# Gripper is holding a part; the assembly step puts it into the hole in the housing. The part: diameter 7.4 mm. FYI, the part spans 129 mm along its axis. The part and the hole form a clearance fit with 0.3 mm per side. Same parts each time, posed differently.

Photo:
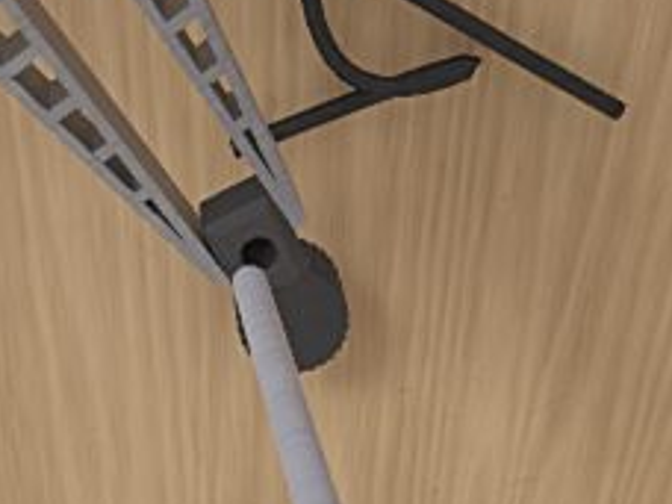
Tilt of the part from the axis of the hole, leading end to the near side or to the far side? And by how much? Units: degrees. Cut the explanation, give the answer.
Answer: 1° to the far side
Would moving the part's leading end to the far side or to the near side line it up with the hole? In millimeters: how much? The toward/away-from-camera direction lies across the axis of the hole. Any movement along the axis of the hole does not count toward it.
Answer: 0.9 mm to the near side
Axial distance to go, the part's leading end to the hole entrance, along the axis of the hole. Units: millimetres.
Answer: 10.0 mm

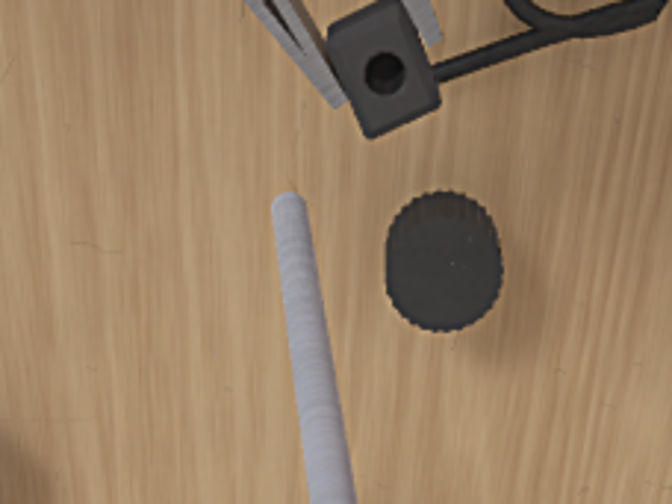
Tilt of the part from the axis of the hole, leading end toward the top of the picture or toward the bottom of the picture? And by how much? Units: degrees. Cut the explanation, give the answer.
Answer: 12° up
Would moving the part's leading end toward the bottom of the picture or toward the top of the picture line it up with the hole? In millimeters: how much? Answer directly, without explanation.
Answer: 24.5 mm up
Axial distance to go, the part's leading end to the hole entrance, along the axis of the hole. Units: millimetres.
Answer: Hard to tell when looking along the axis: about 0 to 15 mm. A look from the side would settle it.

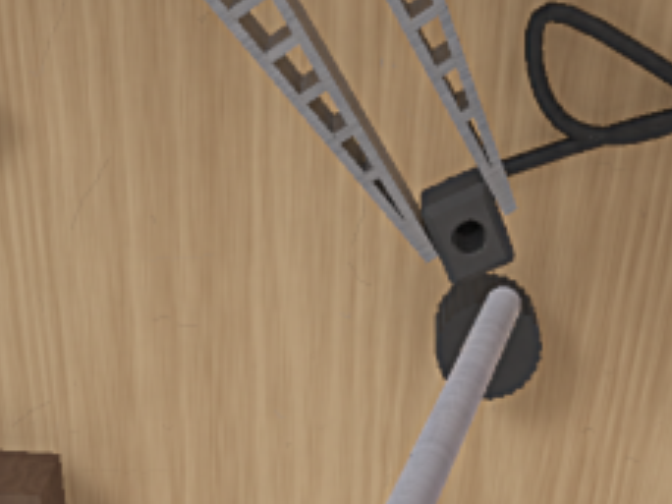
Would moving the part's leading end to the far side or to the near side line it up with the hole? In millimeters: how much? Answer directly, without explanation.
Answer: 1.7 mm to the near side
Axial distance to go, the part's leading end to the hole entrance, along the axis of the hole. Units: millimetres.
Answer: 41.2 mm

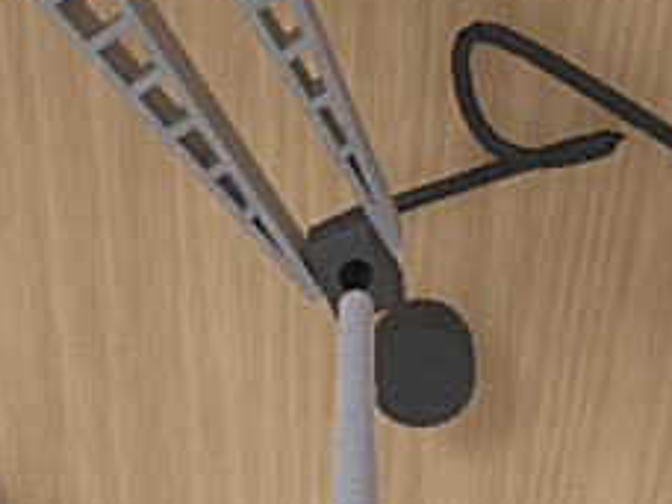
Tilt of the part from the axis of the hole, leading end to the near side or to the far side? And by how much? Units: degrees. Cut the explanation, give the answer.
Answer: 0°
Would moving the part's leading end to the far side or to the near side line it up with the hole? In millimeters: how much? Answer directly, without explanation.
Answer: 0.0 mm
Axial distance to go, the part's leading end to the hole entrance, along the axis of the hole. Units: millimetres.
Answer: 18.0 mm

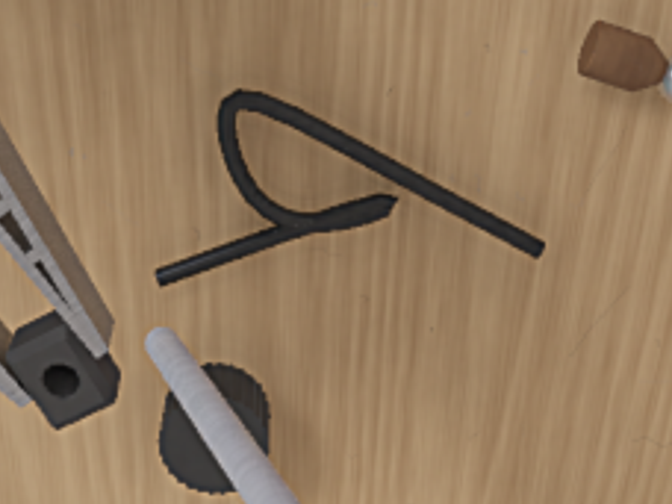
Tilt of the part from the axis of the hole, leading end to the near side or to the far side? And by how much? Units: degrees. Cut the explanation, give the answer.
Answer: 7° to the far side
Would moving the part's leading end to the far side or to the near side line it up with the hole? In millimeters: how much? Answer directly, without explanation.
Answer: 17.0 mm to the far side
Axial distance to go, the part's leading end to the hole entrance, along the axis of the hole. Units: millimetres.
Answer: 5.4 mm

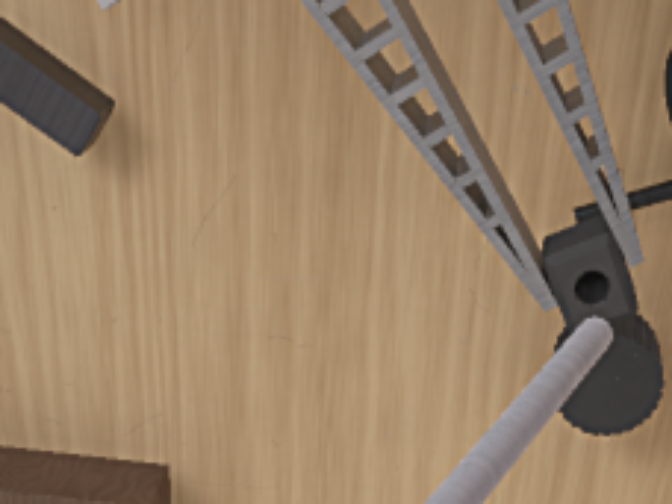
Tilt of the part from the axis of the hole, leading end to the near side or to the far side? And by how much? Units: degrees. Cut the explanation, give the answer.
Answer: 6° to the far side
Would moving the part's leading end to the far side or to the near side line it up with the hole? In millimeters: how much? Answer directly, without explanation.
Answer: 1.6 mm to the far side
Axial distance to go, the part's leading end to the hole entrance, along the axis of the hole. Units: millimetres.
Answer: 30.2 mm

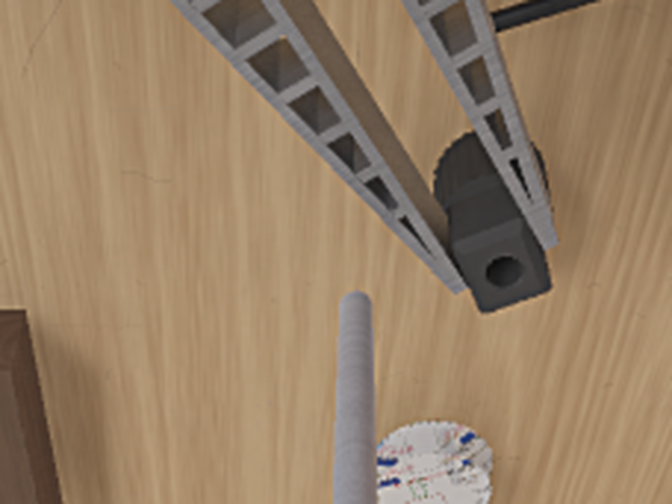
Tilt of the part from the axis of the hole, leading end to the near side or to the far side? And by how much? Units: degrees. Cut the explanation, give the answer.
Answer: 17° to the far side
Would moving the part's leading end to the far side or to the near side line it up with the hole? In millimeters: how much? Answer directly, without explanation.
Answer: 0.2 mm to the near side
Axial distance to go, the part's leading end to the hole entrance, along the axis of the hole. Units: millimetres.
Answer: 4.4 mm

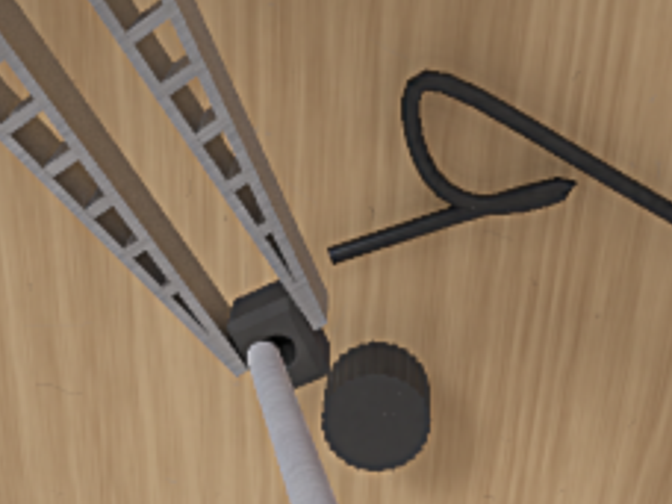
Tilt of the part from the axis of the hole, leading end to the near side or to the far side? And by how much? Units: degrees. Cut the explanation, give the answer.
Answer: 7° to the far side
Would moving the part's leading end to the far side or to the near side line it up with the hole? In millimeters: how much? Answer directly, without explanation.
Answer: 2.1 mm to the far side
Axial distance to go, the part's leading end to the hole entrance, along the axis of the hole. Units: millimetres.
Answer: 8.9 mm
